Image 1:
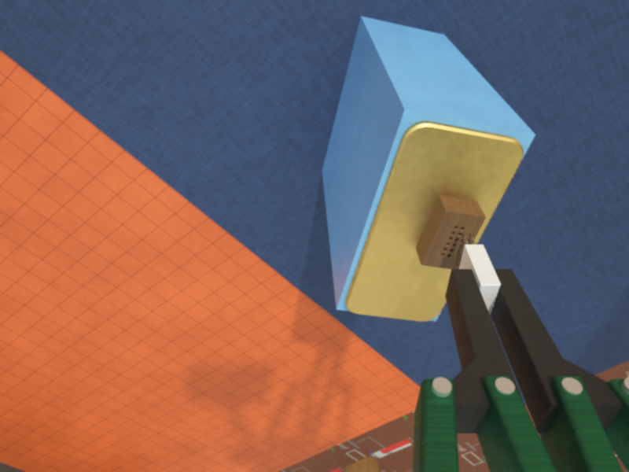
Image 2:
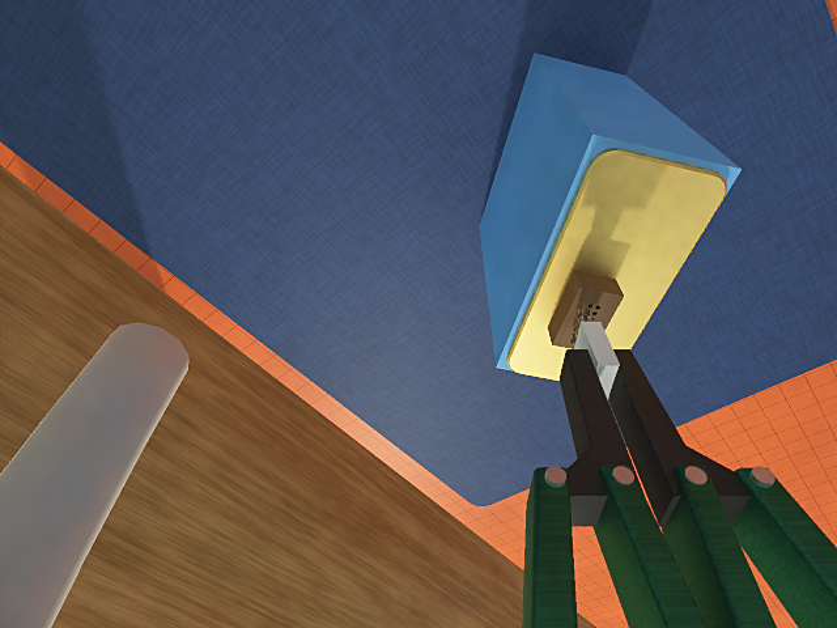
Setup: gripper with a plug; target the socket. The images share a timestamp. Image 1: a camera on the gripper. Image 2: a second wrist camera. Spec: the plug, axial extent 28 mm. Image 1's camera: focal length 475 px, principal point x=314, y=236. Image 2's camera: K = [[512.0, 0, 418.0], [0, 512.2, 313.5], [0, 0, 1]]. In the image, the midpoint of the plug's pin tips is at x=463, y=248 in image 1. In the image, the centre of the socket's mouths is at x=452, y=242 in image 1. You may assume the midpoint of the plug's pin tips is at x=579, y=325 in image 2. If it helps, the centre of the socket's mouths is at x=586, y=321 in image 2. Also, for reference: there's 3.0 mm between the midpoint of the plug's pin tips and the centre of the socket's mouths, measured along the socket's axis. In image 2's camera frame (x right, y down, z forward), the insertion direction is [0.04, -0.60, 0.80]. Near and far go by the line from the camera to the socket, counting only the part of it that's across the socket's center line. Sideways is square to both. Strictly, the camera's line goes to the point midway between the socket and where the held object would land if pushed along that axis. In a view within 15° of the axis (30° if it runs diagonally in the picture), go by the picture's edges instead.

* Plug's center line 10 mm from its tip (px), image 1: x=470, y=266
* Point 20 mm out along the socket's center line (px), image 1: x=468, y=279
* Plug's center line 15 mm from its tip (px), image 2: x=591, y=355
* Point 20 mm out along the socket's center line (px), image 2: x=601, y=361
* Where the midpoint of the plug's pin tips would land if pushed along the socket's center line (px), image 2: x=577, y=320
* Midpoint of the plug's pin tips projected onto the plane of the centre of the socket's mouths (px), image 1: x=460, y=243
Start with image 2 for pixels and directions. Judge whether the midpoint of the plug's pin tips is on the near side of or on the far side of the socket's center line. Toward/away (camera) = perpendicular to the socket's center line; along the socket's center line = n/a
Near side
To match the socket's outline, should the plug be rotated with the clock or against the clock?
with
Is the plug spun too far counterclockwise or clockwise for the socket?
Counterclockwise
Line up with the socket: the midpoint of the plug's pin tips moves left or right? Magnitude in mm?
3 mm right
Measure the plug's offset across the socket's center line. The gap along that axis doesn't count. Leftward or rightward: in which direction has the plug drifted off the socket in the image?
Leftward
